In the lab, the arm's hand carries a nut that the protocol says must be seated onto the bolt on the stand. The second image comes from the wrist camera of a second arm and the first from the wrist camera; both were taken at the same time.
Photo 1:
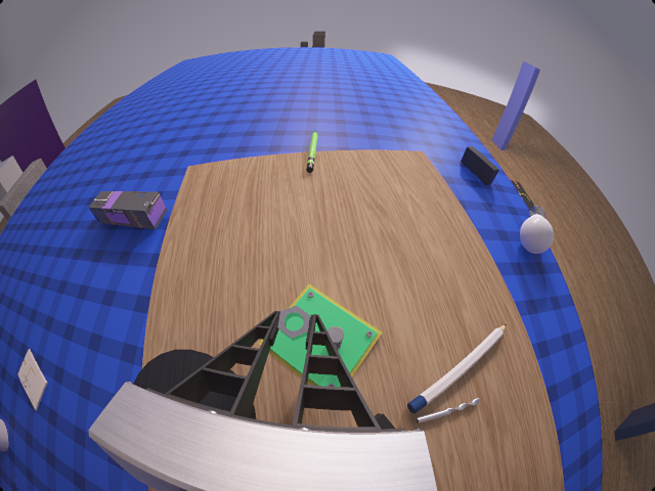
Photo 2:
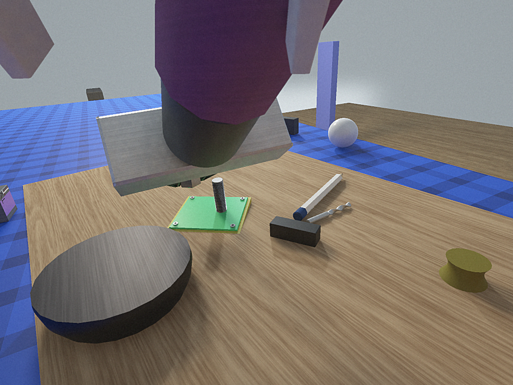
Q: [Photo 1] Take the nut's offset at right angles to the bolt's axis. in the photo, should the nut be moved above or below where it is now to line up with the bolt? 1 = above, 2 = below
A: 2
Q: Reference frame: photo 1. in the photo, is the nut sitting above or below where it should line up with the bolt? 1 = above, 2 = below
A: 1
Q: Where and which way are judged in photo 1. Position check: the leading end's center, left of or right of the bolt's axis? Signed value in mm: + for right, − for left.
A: -26.7
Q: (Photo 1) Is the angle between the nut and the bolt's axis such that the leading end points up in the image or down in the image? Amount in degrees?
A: up, 1.9 degrees
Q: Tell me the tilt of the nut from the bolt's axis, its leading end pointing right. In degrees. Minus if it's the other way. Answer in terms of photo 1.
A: -1.1
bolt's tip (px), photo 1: (335, 334)
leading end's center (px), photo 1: (295, 325)
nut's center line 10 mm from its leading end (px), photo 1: (293, 321)
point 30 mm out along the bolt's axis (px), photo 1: (337, 322)
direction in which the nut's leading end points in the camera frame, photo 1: [-0.03, 0.52, 0.85]
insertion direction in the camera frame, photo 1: [-0.01, 0.55, 0.84]
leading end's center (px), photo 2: (190, 183)
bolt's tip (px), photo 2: (217, 179)
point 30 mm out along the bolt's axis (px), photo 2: (213, 152)
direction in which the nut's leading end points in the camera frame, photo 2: [0.03, 0.86, 0.50]
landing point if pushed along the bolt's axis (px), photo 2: (190, 184)
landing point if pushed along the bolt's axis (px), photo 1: (295, 325)
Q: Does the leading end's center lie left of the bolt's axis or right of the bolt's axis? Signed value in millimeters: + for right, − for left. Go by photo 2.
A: -27.2
